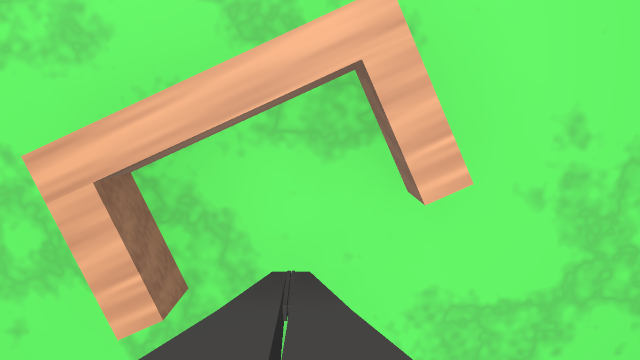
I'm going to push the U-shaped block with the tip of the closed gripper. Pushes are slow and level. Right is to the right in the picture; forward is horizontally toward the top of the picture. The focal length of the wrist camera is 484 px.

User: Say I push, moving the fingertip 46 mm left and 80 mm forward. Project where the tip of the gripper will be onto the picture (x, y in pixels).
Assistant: (144, 32)

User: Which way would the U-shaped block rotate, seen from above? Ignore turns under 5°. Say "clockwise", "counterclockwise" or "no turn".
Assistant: clockwise

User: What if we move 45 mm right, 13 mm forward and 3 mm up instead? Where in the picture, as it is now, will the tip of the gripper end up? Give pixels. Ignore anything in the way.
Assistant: (429, 241)

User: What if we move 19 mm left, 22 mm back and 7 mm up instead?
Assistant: (232, 348)
